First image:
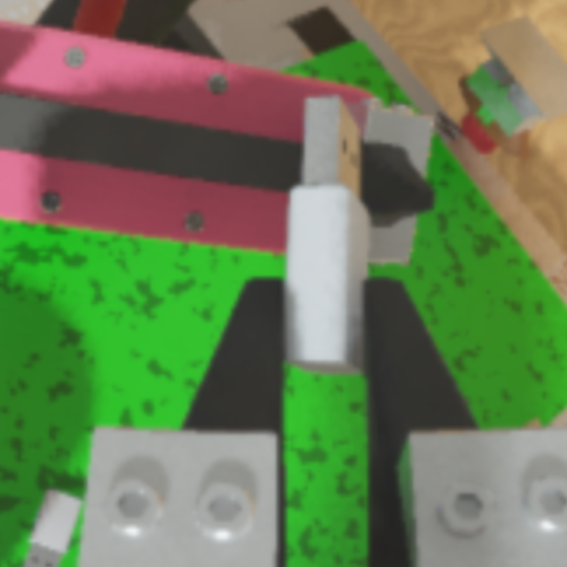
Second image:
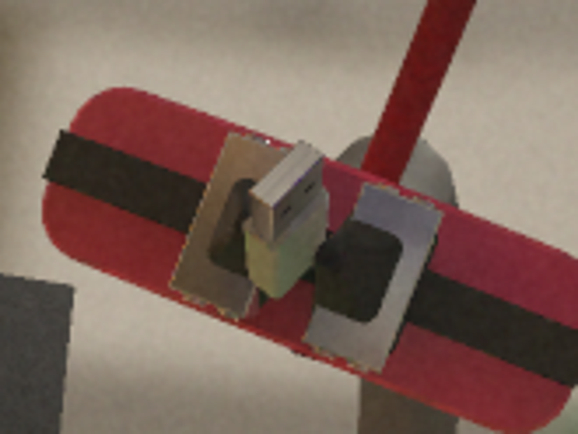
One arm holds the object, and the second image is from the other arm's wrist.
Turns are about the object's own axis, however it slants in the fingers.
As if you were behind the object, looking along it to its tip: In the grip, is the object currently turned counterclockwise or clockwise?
counterclockwise

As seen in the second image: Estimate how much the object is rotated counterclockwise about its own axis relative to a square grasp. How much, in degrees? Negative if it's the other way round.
-18.5

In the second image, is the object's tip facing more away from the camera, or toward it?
toward
